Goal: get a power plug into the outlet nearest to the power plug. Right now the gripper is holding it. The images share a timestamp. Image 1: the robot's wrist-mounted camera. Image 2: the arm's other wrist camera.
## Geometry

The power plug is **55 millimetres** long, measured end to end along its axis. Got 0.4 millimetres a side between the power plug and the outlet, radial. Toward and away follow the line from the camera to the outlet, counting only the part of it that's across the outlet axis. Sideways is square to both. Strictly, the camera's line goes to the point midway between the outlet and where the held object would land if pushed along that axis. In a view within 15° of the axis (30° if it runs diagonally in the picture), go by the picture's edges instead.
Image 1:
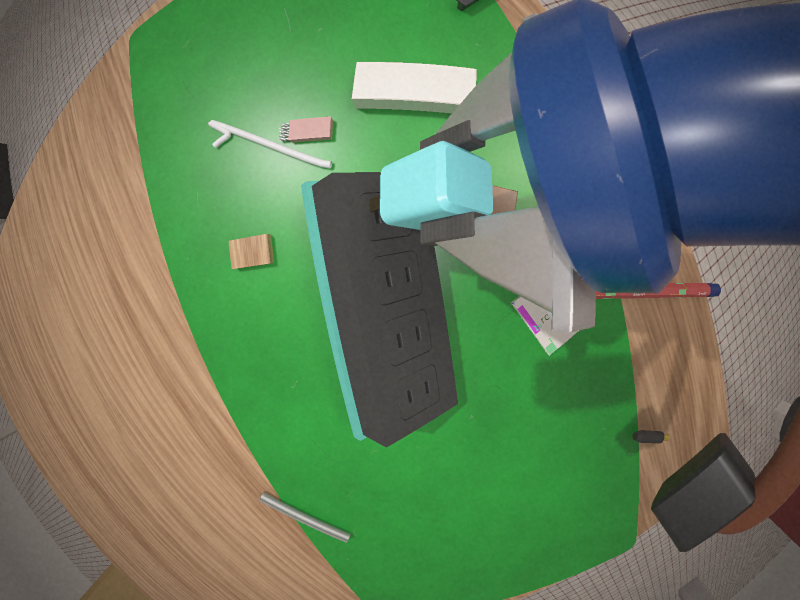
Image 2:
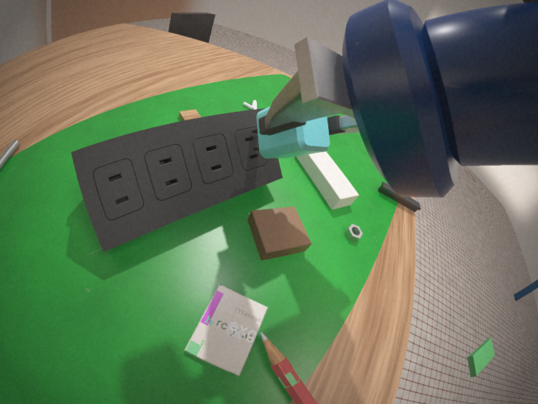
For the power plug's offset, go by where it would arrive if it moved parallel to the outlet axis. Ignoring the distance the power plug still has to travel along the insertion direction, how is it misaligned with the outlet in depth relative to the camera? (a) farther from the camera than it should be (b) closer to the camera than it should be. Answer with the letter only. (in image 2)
a

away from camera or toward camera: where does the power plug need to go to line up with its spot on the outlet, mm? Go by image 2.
toward camera, 3.7 mm

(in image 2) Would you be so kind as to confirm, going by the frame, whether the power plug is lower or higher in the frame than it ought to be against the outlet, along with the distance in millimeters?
Higher, 4.2 mm

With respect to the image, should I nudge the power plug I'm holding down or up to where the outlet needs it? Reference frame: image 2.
down

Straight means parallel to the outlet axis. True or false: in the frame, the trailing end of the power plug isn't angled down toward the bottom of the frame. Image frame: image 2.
True

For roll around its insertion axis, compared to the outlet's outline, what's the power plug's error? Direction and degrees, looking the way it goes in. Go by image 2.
Clockwise 13°

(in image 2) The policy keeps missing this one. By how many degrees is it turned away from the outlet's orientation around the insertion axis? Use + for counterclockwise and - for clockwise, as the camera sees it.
-13°

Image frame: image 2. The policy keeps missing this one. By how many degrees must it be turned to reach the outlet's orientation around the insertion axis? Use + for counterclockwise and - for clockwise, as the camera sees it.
13°
